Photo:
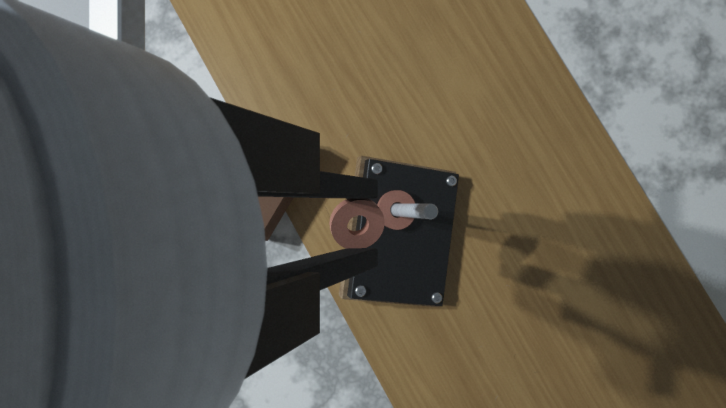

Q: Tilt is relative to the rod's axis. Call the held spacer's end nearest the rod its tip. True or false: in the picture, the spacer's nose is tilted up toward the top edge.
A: True

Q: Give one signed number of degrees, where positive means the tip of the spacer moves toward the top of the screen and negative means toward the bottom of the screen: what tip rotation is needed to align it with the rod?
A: -22

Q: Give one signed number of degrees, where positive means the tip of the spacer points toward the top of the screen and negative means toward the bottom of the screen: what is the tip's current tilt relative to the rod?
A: 22

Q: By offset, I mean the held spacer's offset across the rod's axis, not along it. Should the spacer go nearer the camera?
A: No

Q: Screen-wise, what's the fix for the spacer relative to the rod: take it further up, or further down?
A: Take it further up on the screen.

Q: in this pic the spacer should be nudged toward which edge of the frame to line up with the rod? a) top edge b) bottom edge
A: a

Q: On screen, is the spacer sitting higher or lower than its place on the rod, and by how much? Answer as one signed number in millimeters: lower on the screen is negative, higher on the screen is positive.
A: -8.0 mm
